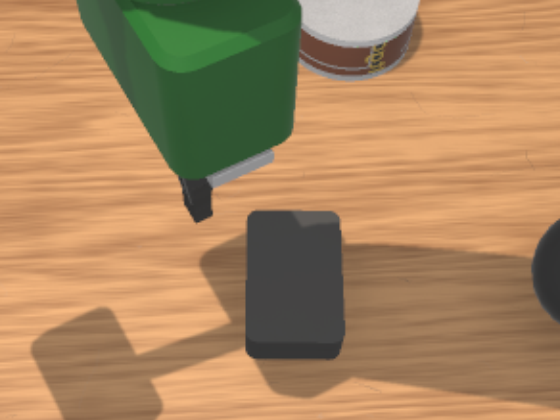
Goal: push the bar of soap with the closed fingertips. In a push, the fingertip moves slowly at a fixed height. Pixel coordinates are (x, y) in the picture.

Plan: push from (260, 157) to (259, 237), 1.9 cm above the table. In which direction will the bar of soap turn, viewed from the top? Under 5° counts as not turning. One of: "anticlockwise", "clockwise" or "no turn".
anticlockwise
